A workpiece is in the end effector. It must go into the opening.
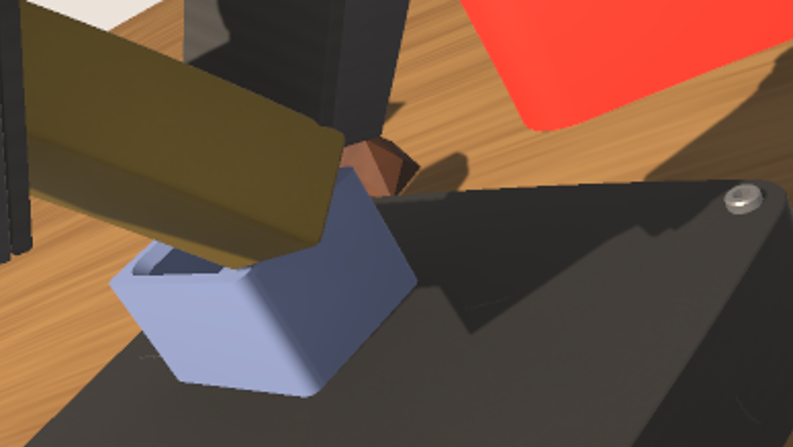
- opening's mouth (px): [224, 227]
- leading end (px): [288, 206]
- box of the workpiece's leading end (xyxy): [237, 138, 346, 267]
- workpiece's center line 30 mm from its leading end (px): [40, 108]
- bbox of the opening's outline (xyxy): [134, 183, 322, 268]
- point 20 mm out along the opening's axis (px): [141, 104]
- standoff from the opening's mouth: 5.1 mm
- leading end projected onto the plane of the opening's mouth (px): [311, 241]
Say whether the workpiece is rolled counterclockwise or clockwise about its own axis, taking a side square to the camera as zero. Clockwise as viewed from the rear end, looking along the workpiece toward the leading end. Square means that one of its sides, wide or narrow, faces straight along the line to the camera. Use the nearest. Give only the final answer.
counterclockwise
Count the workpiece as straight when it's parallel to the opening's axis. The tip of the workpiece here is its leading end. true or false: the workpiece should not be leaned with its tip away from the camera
true
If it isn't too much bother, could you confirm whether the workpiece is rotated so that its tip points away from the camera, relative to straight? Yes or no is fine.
Yes
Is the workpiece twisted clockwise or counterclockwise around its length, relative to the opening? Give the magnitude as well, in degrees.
0 degrees
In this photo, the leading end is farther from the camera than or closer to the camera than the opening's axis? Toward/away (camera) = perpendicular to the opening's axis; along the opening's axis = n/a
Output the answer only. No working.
closer
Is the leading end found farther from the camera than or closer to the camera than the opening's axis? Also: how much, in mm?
closer, 21.3 mm
